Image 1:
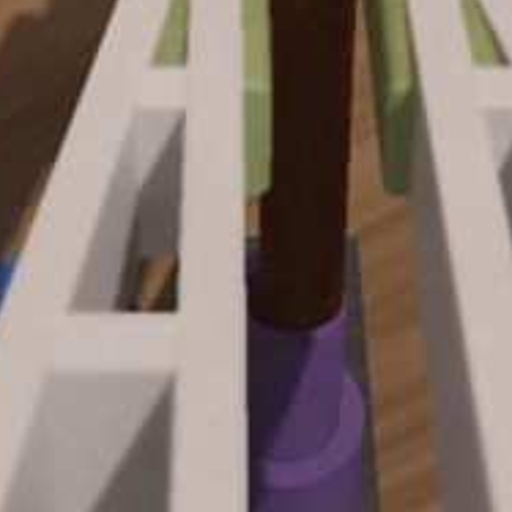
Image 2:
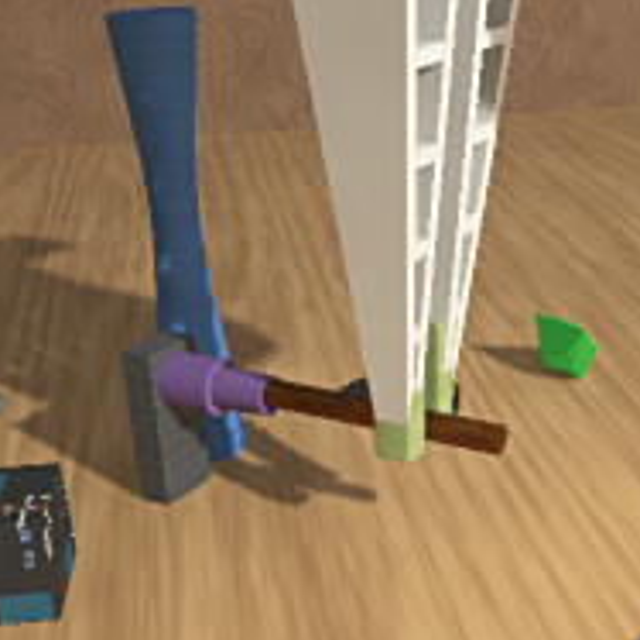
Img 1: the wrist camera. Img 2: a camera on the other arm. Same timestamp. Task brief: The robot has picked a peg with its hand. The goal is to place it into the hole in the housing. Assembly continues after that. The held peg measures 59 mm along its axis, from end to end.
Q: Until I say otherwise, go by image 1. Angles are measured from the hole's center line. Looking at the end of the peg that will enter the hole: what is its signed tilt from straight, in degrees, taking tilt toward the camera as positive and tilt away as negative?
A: 2°
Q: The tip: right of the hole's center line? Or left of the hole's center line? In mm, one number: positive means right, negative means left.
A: 1.2
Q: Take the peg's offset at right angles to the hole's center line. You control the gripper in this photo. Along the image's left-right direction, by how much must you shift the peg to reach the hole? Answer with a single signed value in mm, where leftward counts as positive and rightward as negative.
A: +1.2 mm
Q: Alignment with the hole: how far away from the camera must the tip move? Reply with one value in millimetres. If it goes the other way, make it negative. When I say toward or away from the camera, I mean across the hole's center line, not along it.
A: 1.4
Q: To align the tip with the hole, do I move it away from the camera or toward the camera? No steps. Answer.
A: away
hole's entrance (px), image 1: (285, 294)
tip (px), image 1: (301, 295)
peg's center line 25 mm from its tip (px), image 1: (307, 51)
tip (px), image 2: (273, 393)
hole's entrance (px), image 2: (271, 396)
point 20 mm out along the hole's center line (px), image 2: (342, 408)
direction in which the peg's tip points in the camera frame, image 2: [-0.88, -0.23, 0.43]
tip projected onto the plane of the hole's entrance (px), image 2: (267, 392)
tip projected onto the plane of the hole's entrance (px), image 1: (300, 310)
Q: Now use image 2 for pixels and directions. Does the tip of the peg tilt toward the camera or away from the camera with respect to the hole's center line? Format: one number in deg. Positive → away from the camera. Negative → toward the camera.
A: -1
